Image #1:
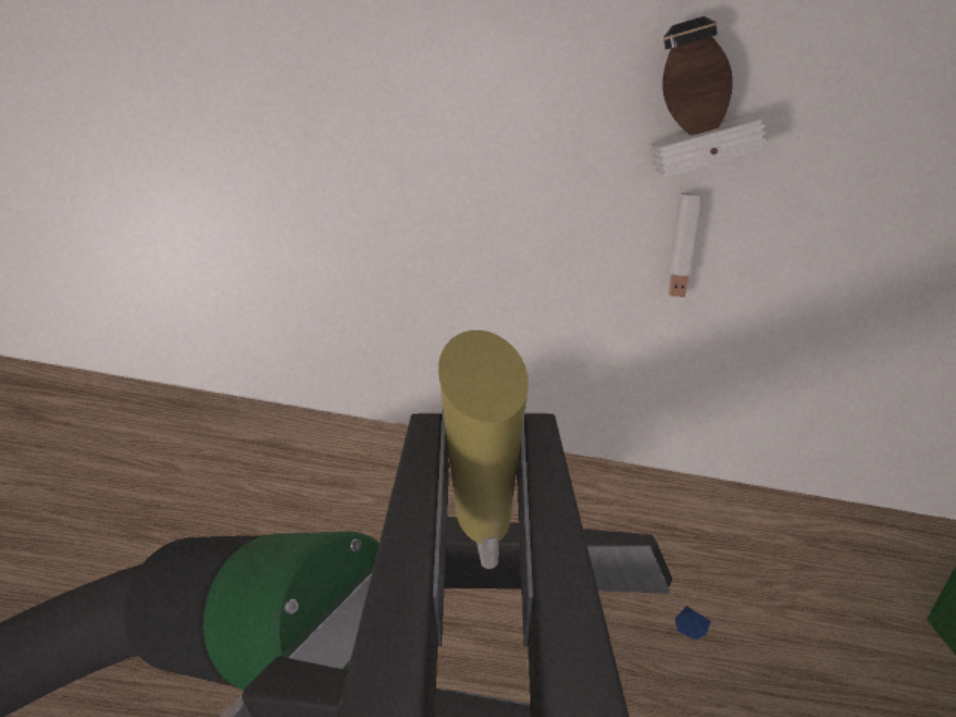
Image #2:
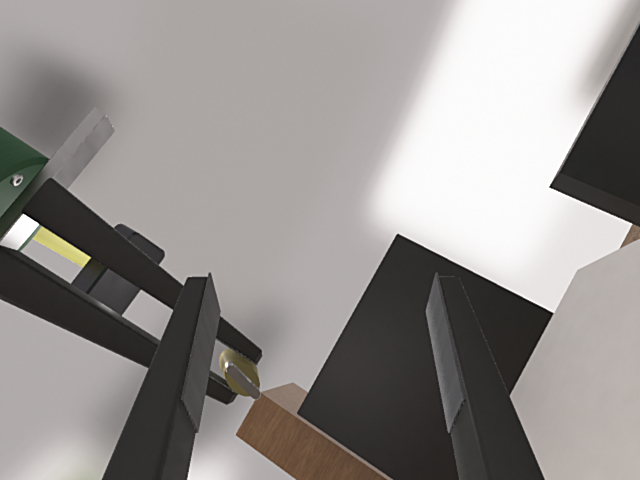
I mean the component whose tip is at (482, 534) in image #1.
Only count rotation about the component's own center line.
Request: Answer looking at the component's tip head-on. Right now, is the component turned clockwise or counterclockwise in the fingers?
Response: clockwise

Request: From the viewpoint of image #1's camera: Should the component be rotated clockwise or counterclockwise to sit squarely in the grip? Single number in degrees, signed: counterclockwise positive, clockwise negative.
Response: -11.7

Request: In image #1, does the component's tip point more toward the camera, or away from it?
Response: away

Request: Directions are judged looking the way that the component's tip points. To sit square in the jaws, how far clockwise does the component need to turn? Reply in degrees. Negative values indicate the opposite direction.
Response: 11.7
